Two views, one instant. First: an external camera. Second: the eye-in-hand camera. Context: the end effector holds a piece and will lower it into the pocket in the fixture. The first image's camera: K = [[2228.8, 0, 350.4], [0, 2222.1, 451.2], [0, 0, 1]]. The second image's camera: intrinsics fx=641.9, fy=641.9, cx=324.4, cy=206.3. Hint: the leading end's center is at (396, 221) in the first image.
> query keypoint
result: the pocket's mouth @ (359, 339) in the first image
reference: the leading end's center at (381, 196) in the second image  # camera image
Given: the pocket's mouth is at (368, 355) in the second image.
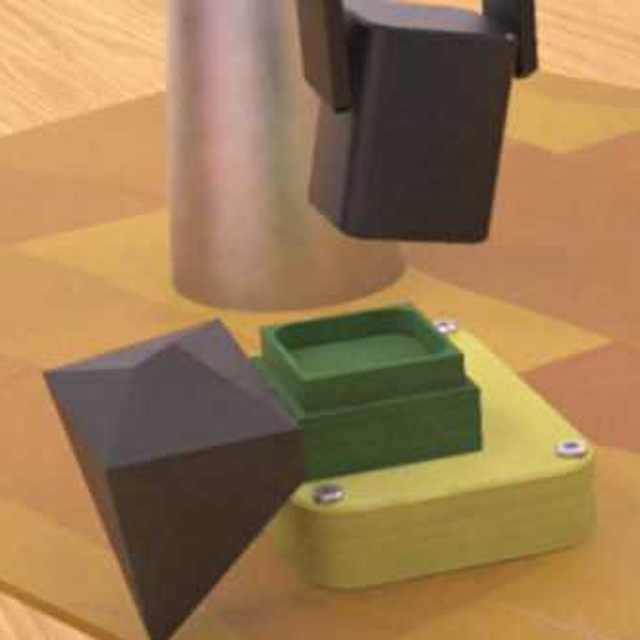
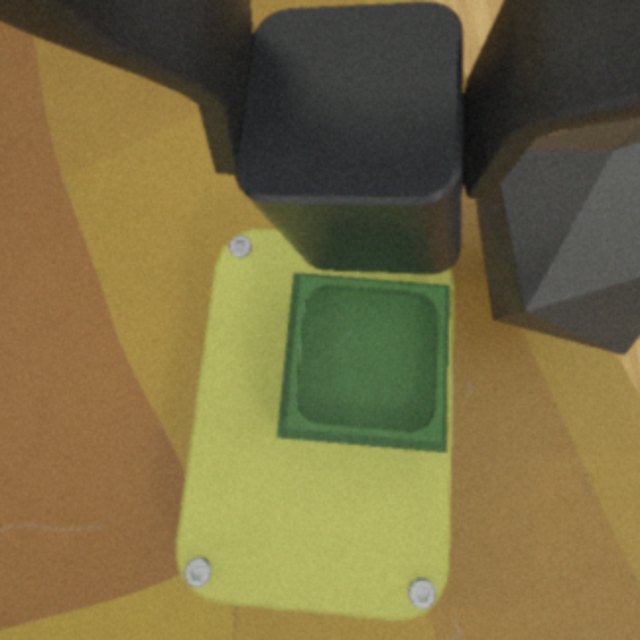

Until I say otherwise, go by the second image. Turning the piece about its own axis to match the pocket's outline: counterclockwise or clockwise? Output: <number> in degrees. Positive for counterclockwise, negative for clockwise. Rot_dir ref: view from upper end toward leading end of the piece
0.0
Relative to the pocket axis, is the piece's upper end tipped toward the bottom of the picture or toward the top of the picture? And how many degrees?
0.6° up
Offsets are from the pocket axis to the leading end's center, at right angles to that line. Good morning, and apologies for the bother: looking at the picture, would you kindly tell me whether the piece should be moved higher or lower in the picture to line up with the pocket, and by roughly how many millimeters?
Lower, by 22.4 mm
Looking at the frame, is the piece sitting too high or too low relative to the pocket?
Too high
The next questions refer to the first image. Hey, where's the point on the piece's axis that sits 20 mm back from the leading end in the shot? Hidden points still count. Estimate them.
(412, 101)
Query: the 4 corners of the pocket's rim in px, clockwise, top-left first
(267, 327), (406, 305), (455, 352), (308, 377)
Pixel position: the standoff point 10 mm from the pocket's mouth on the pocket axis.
(356, 286)
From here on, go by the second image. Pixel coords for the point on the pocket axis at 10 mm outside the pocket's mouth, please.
(371, 349)
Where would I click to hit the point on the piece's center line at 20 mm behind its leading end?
(364, 145)
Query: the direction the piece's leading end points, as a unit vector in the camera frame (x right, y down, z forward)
[0.20, 0.33, 0.92]
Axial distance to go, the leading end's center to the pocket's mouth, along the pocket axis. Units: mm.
28.1 mm
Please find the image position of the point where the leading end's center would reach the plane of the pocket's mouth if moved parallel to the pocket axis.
(370, 243)
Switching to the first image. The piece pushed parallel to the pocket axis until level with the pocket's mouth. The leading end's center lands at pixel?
(404, 381)
